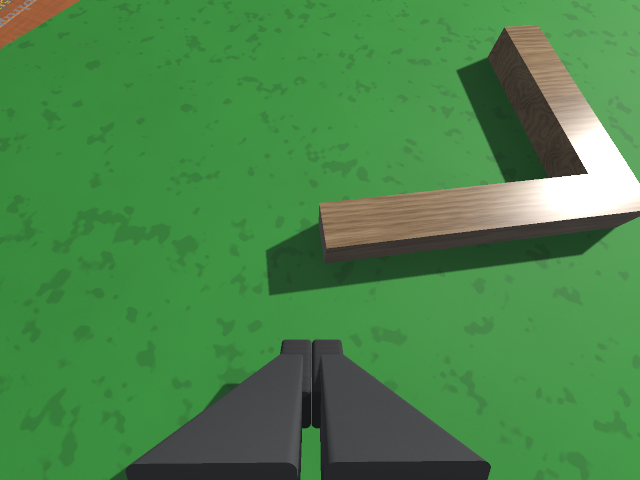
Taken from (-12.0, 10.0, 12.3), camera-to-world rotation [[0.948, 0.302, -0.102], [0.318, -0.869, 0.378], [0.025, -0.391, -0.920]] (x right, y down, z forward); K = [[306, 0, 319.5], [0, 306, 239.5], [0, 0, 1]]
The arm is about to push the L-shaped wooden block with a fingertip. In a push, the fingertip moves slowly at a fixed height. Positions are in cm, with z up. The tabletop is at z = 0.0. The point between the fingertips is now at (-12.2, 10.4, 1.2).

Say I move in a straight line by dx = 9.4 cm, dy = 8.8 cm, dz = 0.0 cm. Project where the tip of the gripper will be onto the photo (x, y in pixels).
(594, 219)

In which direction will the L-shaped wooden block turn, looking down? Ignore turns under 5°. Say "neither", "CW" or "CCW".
neither
